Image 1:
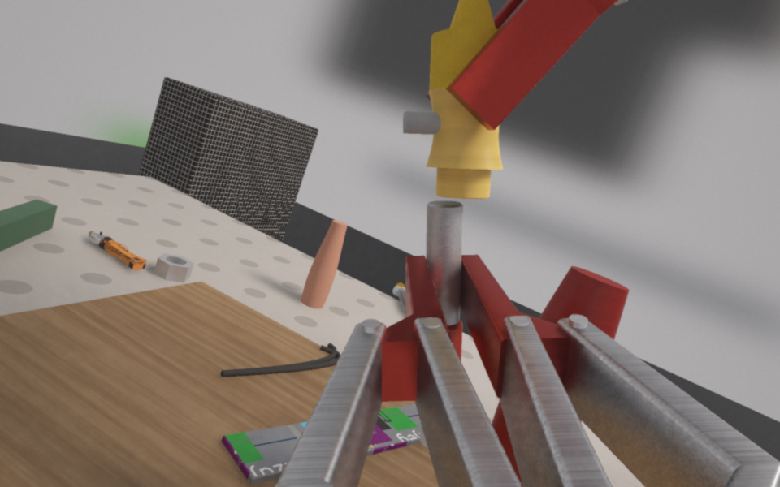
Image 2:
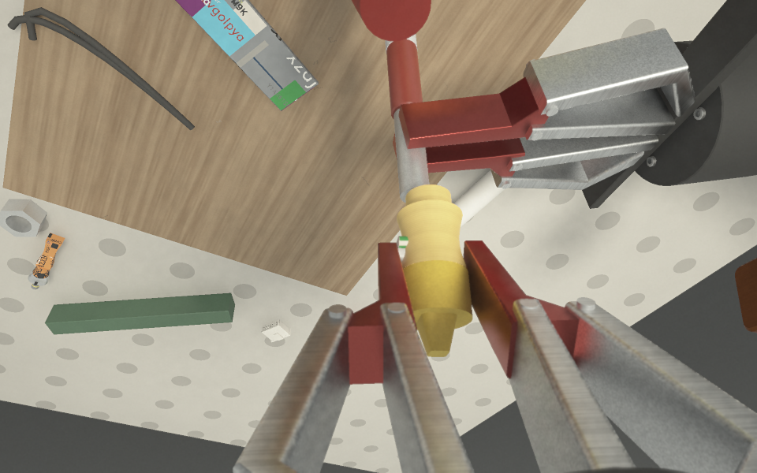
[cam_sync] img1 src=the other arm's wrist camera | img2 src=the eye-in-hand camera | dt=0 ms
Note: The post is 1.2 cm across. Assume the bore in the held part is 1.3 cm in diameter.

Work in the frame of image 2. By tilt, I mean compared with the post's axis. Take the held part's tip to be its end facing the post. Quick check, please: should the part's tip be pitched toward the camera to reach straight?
Yes

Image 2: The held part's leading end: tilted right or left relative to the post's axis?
right

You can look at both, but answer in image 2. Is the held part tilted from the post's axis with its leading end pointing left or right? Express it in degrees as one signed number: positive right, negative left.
+2.0

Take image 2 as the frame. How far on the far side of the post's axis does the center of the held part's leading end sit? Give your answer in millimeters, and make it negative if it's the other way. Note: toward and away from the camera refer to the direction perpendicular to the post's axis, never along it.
-4.0
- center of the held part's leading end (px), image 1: (462, 196)
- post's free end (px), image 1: (444, 202)
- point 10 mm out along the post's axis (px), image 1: (445, 172)
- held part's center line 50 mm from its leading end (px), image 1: (471, 33)
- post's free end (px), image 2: (415, 197)
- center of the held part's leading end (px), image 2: (428, 196)
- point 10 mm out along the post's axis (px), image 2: (417, 220)
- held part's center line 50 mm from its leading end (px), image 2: (436, 322)
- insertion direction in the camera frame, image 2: [-0.04, -0.90, 0.44]
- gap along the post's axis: 2.5 mm
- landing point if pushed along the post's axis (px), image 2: (427, 191)
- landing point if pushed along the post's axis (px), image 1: (462, 204)

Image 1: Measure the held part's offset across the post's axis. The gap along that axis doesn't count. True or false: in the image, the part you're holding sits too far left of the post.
False

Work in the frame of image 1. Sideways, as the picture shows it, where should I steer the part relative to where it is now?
Further left
